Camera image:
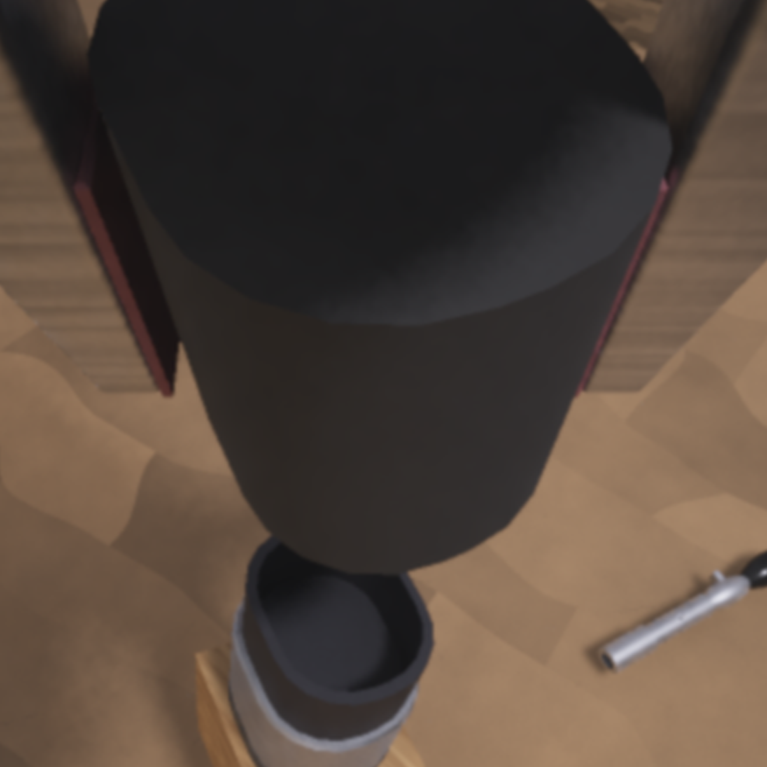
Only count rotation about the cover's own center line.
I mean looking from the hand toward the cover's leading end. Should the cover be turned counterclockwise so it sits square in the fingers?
no
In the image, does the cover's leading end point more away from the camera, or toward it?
away
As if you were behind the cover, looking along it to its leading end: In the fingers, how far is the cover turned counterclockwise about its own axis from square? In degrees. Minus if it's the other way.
25.0
